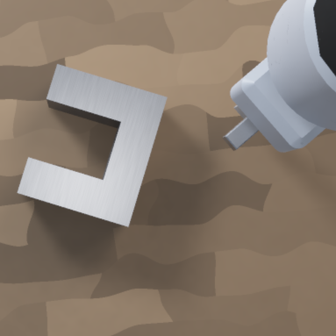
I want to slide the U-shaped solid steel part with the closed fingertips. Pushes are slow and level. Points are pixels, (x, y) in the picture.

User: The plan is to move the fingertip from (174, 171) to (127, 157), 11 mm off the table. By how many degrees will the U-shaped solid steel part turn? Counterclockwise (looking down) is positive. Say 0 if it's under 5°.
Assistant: 0
